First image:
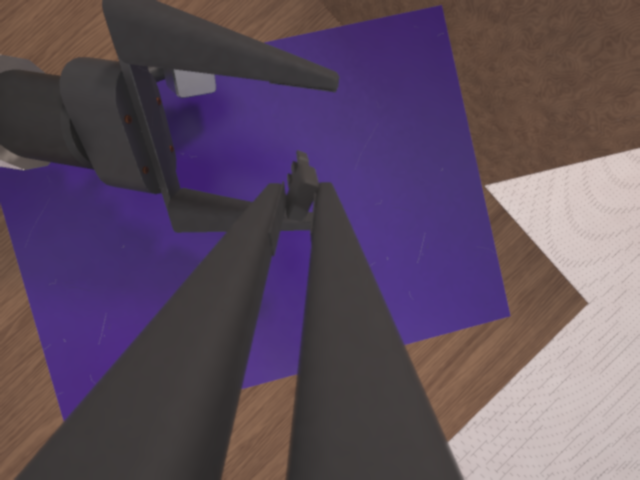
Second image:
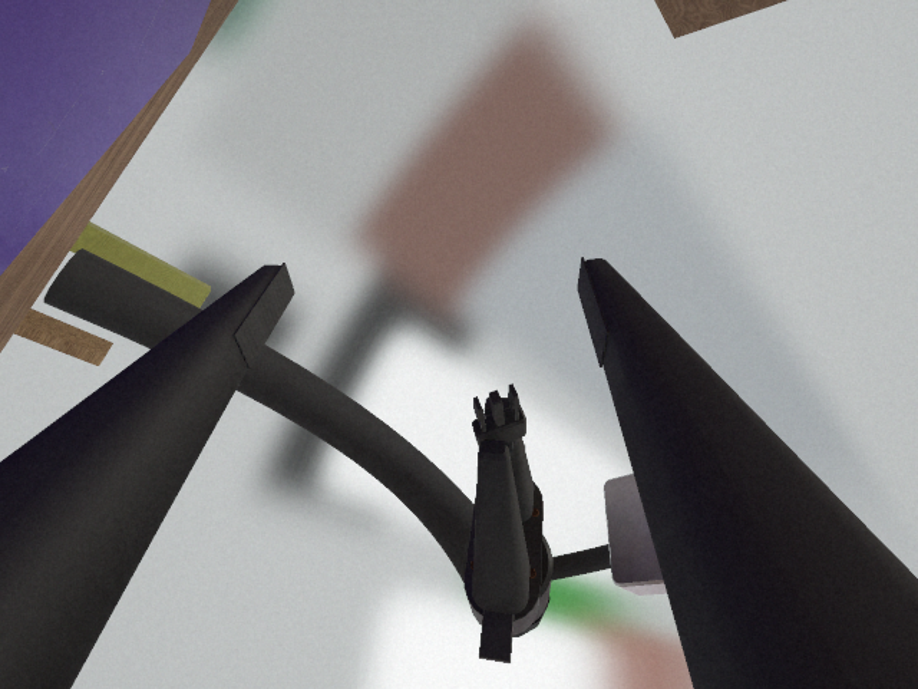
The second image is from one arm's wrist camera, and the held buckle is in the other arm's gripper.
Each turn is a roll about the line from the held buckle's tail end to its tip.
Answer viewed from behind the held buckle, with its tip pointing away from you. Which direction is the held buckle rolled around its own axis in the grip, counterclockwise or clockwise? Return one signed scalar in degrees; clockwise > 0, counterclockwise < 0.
+26

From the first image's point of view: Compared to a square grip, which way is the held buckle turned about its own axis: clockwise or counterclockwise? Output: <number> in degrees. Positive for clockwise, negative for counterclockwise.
+26

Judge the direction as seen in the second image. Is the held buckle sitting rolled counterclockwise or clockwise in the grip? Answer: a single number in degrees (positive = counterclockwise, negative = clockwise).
+26
